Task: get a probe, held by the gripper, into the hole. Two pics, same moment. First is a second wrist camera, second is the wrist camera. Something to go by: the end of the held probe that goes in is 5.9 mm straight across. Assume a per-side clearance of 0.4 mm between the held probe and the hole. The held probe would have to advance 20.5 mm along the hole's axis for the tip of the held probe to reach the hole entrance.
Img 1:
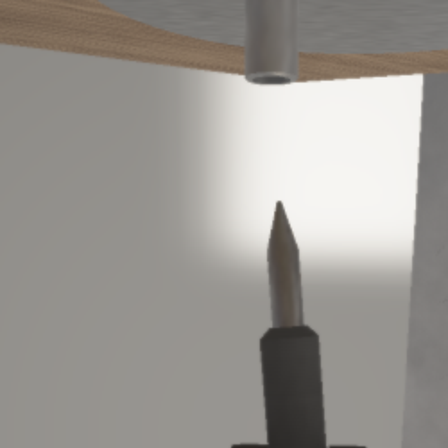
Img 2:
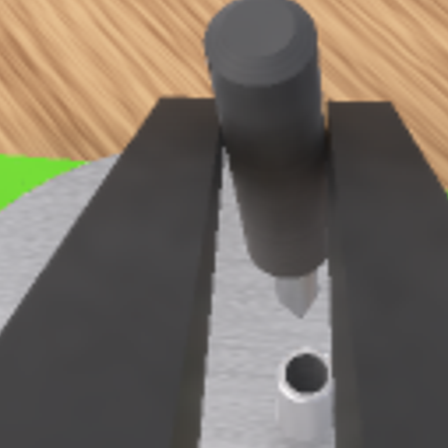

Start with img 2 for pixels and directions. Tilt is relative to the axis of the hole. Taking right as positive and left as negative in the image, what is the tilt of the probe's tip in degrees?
5°

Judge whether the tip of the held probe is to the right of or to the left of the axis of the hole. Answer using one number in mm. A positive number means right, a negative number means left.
-1.5

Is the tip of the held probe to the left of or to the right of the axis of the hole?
left

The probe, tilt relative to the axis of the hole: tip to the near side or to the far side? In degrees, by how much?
far side, 3 degrees

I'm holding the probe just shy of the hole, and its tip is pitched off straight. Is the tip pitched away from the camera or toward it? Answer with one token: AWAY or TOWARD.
AWAY

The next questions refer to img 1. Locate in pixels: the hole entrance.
(271, 80)

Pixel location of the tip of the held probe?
(279, 200)

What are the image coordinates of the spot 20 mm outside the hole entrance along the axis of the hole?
(270, 197)

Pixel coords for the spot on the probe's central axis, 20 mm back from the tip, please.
(287, 312)

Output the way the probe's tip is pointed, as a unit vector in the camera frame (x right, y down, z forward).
[-0.08, -0.99, -0.14]

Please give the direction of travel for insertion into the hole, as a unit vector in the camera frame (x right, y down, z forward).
[0.00, -0.98, -0.20]

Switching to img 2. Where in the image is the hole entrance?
(306, 373)

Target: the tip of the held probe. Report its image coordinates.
(300, 315)

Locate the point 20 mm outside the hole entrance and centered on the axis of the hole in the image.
(311, 317)

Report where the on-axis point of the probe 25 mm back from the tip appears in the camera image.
(289, 237)

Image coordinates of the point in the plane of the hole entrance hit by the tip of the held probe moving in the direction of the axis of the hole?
(297, 373)

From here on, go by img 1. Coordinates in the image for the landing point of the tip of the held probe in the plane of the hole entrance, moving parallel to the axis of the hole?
(279, 80)

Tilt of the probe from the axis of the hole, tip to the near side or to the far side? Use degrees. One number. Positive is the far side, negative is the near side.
3

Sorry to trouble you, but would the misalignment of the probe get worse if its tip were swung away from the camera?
Yes

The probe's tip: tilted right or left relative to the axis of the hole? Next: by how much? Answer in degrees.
left, 5 degrees

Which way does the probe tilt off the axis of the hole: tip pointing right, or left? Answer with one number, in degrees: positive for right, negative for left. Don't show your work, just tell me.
-5
